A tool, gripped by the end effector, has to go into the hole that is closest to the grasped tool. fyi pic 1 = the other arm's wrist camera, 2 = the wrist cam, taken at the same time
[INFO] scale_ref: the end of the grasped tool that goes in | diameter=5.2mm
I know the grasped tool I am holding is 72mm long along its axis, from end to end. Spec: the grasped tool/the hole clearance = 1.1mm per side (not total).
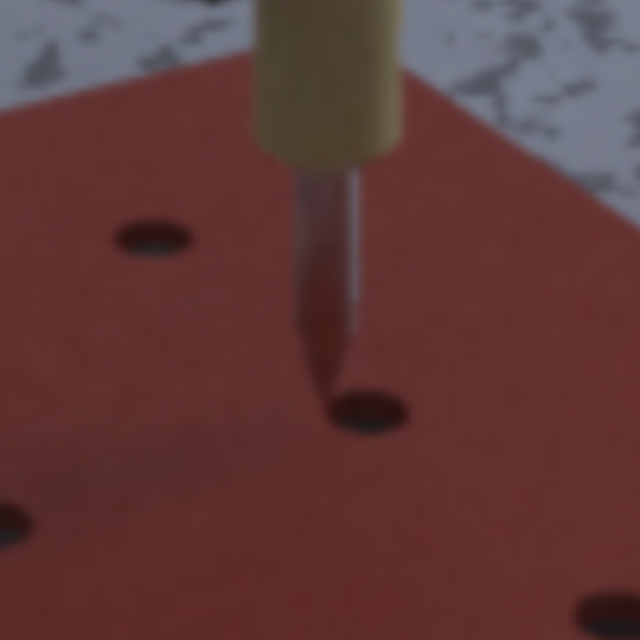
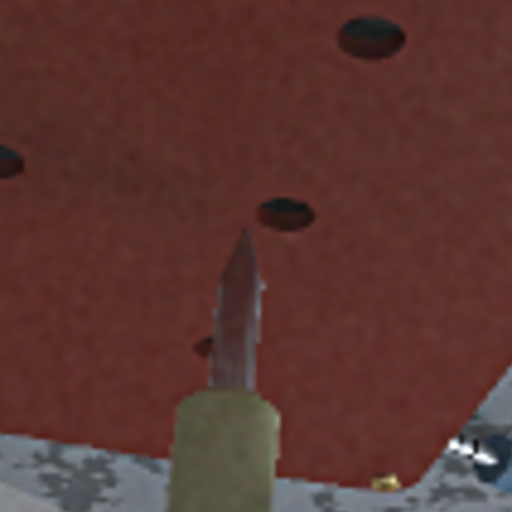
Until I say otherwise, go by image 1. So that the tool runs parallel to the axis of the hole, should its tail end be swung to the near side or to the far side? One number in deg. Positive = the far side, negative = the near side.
1
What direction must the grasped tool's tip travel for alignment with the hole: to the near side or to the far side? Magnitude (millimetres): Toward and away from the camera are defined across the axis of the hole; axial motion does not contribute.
Far side, 3.0 mm
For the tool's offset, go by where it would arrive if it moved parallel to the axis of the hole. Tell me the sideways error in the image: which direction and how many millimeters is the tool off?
Left, 3.6 mm
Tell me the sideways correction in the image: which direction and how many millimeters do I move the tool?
Right, 3.6 mm
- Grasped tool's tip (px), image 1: (324, 401)
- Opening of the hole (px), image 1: (367, 411)
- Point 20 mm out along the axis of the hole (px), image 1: (373, 202)
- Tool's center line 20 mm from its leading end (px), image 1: (325, 191)
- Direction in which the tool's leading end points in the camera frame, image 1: [0.02, 0.88, 0.47]
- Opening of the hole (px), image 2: (285, 215)
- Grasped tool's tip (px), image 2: (246, 228)
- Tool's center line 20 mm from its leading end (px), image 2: (232, 373)
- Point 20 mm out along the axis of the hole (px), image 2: (277, 357)
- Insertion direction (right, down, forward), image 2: [0.04, -0.83, 0.56]
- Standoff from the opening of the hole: 2.6 mm
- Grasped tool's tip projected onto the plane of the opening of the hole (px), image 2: (247, 210)
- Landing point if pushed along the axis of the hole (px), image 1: (323, 429)
